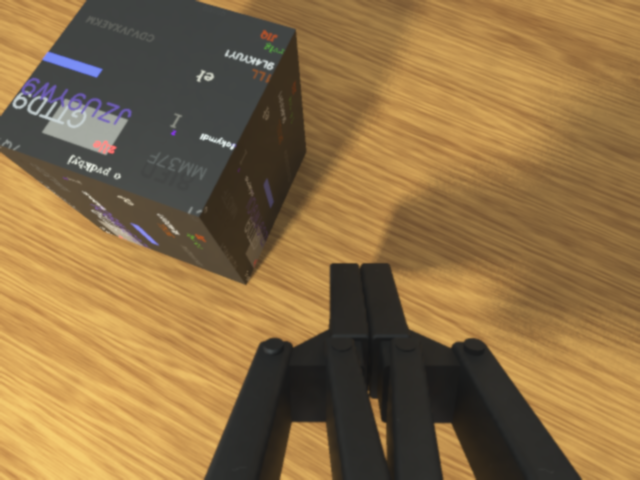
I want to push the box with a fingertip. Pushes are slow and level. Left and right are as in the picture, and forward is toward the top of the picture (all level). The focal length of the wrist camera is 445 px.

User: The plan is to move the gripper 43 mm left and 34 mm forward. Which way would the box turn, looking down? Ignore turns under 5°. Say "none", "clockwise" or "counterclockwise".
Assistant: none
